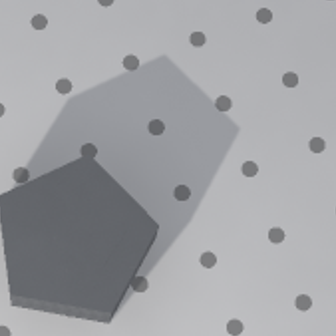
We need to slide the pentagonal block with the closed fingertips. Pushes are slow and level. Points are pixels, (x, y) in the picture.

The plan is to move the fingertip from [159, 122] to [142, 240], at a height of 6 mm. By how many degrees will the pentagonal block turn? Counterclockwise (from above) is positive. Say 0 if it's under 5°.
-25
